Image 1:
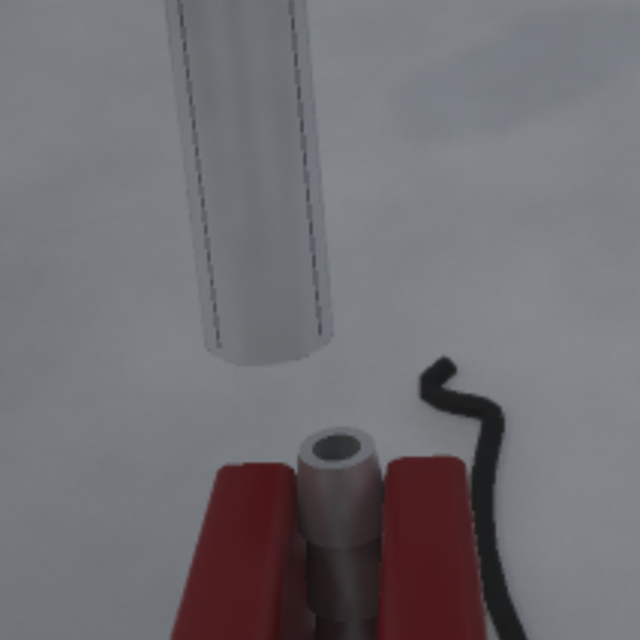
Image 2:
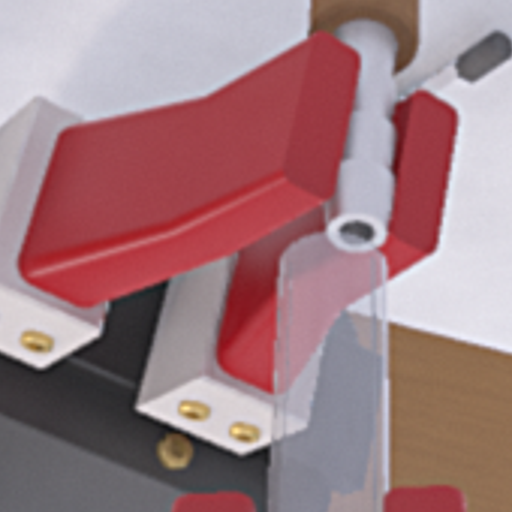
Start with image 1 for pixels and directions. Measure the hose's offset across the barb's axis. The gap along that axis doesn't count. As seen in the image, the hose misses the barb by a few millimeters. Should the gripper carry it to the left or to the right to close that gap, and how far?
To the right, 4.3 mm
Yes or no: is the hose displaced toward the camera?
No
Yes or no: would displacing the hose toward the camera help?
Yes
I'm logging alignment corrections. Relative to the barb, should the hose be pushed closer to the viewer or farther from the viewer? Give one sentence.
It should be pushed closer to the viewer.
